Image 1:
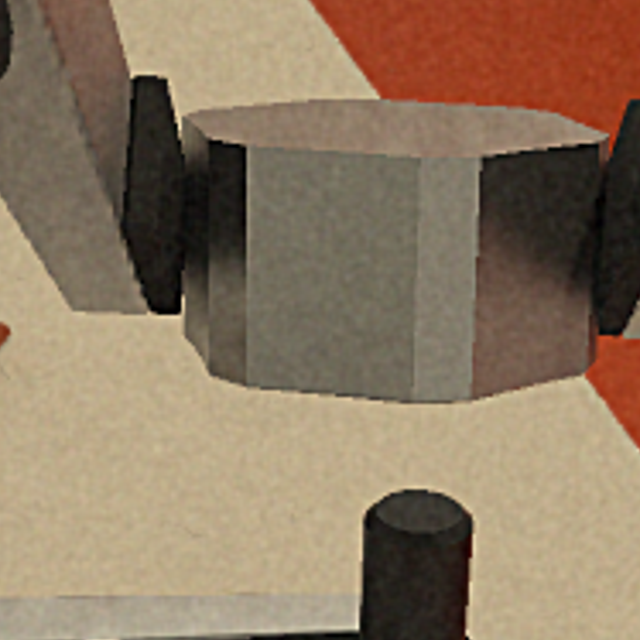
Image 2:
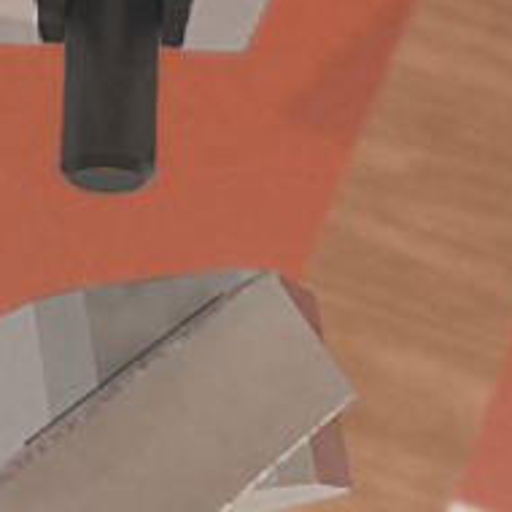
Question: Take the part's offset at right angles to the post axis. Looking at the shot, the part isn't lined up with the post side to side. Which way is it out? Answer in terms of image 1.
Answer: Left
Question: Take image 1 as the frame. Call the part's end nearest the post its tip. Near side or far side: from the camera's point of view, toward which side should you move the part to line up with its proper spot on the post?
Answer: Near side
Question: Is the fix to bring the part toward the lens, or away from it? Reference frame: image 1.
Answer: Toward the lens, 1.2 mm.
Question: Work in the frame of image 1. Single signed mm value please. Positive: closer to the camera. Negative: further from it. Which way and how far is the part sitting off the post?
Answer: -1.2
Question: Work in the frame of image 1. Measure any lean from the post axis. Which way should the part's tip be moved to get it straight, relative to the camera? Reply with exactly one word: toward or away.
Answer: away
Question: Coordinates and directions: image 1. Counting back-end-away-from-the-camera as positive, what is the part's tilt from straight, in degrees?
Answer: 12 degrees
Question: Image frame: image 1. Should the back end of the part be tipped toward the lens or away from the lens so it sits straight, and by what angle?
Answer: Toward the lens, 12°
